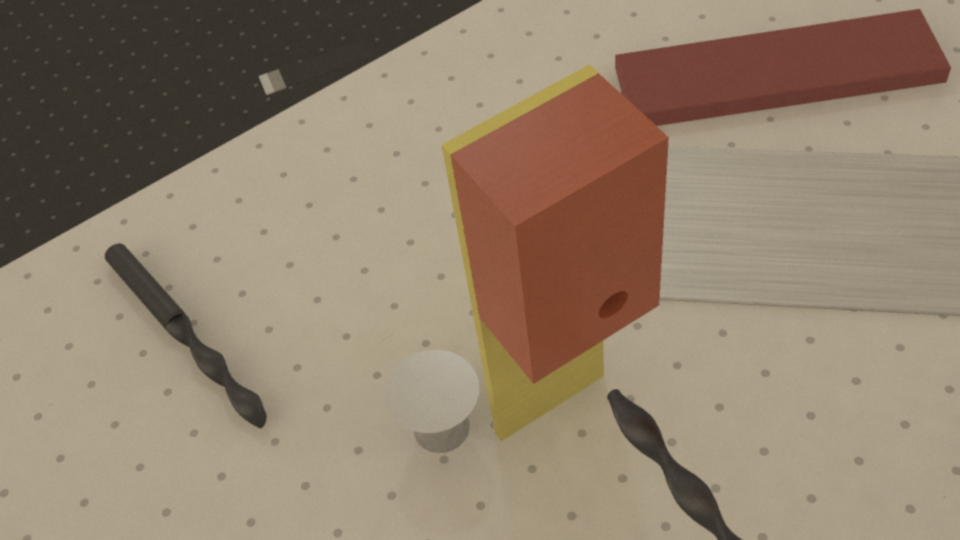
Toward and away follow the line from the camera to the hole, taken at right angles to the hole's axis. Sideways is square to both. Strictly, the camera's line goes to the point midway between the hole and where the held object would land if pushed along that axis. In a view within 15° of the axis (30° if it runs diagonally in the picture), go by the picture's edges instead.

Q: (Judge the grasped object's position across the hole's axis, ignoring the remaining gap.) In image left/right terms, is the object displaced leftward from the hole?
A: Yes

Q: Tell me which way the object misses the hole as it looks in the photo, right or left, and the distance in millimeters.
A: Left, 17.8 millimeters

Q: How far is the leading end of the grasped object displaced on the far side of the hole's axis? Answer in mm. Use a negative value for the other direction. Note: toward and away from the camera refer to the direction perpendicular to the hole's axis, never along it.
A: 24.4

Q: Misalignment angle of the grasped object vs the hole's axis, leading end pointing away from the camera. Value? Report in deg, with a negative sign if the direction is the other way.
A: -6

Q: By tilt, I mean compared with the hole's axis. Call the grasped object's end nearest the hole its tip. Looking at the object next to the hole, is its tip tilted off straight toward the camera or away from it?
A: Its tip is tilted off toward the camera.

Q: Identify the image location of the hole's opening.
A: (613, 304)

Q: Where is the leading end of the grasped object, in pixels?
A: (613, 395)

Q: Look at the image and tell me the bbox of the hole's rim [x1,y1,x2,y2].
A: [598, 291, 627, 318]

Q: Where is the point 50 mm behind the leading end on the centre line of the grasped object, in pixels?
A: (718, 528)

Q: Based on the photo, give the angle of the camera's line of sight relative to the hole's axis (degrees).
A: 63°

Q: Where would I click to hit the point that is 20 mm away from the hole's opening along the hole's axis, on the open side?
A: (656, 351)

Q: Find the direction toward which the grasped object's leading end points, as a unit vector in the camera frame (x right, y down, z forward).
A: [-0.55, -0.71, 0.44]

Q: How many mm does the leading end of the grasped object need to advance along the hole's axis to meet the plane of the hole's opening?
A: 10.7 mm

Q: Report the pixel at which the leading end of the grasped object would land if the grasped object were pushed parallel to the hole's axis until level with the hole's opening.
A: (592, 370)

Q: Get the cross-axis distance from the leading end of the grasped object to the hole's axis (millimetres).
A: 30.2 mm
